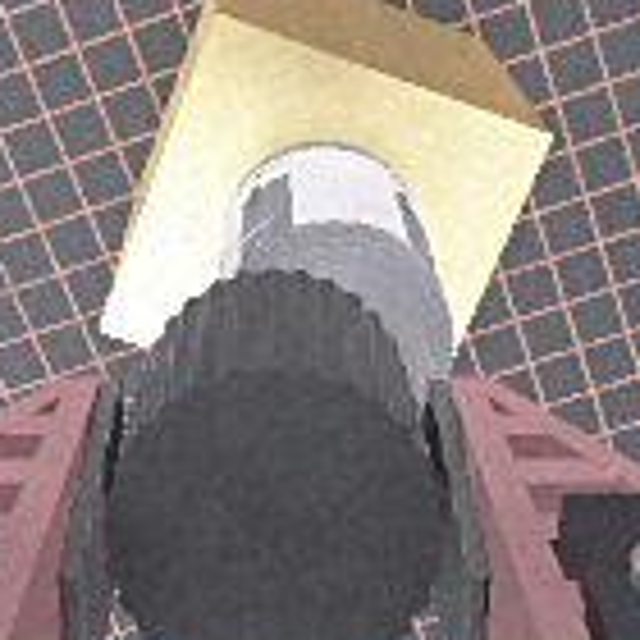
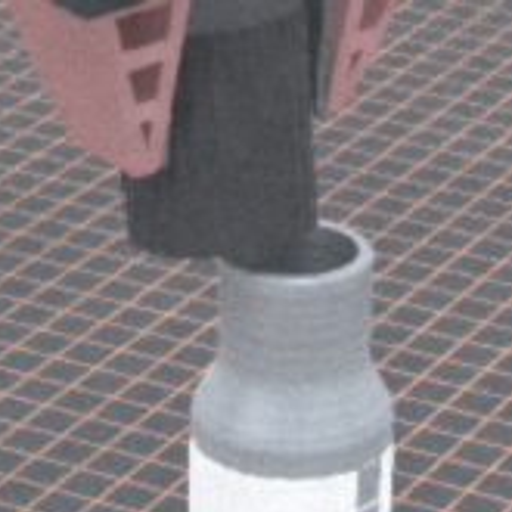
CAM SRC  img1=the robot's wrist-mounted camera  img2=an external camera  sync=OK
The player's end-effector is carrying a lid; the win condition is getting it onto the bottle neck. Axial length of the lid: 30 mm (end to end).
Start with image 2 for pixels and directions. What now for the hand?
Swing the lid's rear end 5 degrees right and 5 degrees towards the camera, pivoting on its leading end. Shift the lid 10 mm right. Then push it straight on.
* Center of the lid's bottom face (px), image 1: (274, 398)
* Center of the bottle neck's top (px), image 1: (347, 446)
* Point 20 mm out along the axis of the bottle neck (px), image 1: (361, 563)
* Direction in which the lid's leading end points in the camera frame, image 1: [0.00, -0.18, 0.98]
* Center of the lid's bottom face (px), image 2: (222, 227)
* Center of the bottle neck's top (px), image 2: (296, 249)
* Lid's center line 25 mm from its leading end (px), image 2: (207, 41)
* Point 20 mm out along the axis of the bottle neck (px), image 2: (300, 106)
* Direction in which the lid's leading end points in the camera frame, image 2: [0.10, 0.88, 0.46]
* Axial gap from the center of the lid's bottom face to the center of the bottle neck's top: 3 mm
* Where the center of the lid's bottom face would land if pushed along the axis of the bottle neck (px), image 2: (222, 247)
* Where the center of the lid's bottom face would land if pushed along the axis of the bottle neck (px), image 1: (274, 384)
